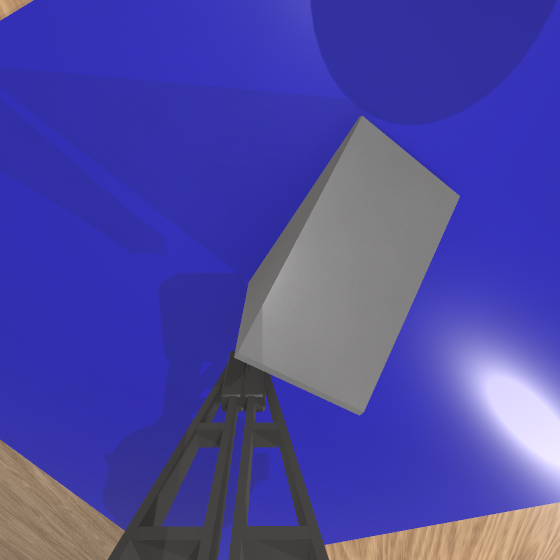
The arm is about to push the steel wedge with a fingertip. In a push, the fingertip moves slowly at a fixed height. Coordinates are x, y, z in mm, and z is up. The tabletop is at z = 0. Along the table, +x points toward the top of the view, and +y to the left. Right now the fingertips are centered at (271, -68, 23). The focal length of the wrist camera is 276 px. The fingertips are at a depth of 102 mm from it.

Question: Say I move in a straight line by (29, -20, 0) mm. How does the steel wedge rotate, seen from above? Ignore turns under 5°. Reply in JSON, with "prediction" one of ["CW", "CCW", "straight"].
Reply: {"prediction": "CW"}

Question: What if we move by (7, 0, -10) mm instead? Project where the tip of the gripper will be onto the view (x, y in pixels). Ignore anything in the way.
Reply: (250, 326)

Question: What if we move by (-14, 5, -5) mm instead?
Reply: (240, 375)
